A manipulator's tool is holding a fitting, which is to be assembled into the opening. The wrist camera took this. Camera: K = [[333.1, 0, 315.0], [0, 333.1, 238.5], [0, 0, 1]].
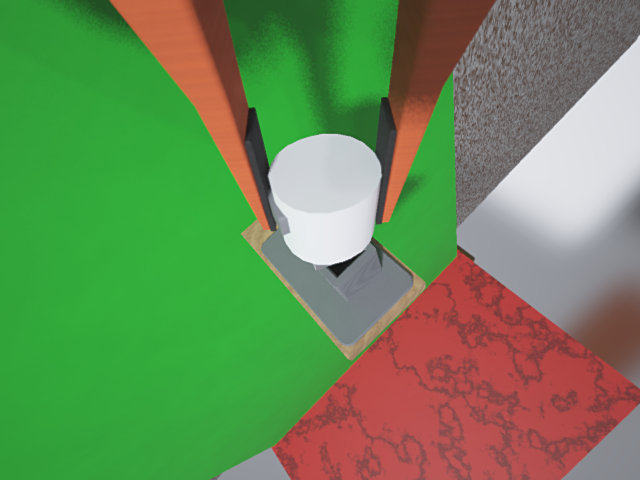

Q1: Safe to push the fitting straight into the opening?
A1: No. Swing the fitting's back end 12° to the left and 10° toward the bottom of the picture, pivoting on its leading end. Turn it 15° anticlockwise, as seen from its back end. Shift the fitting 4 mm to the right and 3 mm toward the top of the picture. Then slide it straight in.
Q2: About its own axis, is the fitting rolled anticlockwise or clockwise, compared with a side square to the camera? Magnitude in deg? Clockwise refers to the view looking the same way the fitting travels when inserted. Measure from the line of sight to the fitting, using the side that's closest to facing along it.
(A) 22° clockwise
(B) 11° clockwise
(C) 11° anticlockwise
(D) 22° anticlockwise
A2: D
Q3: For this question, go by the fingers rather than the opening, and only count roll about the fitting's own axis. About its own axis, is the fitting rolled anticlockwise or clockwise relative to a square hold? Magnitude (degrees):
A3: 22° anticlockwise
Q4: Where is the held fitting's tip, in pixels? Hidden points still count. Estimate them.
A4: [329, 254]
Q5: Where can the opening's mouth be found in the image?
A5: [342, 255]
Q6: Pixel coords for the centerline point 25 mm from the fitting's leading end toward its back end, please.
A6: [327, 220]
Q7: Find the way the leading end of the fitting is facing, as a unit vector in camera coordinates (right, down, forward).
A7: [0.06, 0.56, 0.83]
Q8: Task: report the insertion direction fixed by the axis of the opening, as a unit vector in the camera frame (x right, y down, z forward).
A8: [0.28, 0.39, 0.88]
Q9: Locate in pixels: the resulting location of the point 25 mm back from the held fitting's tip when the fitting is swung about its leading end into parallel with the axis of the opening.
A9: [313, 231]
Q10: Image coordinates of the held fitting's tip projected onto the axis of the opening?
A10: [338, 247]
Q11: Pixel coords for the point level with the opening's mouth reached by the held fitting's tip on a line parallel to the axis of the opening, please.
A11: [334, 262]
